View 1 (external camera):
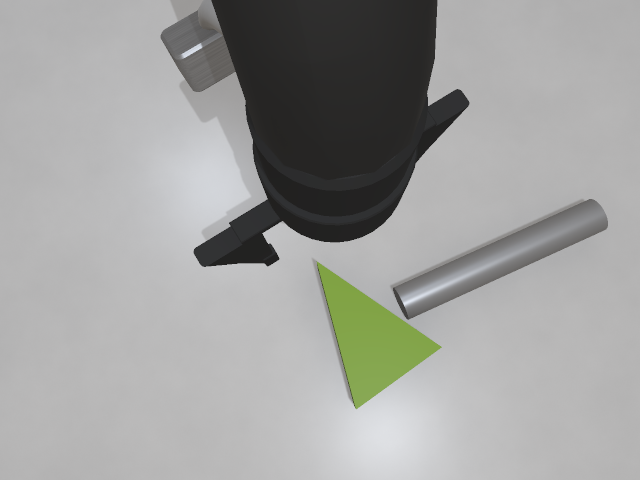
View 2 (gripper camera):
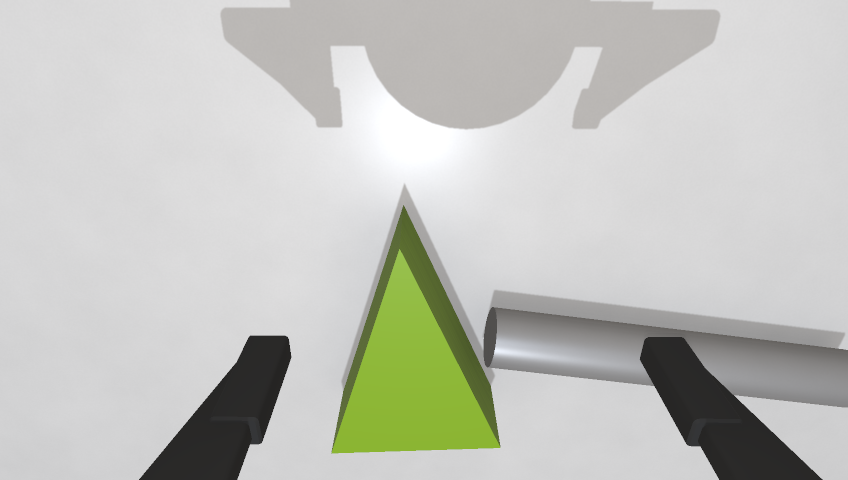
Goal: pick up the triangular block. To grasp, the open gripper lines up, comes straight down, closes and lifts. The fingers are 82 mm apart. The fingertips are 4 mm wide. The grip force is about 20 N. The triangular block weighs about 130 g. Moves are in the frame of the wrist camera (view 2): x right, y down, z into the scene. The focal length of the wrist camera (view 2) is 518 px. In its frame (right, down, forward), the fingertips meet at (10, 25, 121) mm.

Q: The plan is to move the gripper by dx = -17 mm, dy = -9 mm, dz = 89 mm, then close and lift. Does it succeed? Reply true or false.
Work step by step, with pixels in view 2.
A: Open fingertips: (304, 280) and (506, 281)
Their height above the table: 19 mm
Way in: clear.
The fingers overlap it by 19 mm from their tips.
Width at the pads: 20 mm
Once gripped, the pads press on it about 20° from head-on.
Weight: about 130 g
Center of mass: (412, 361), 42 mm horizontally from the middle of where it's gripped
The pads can hold that.
Answer: true
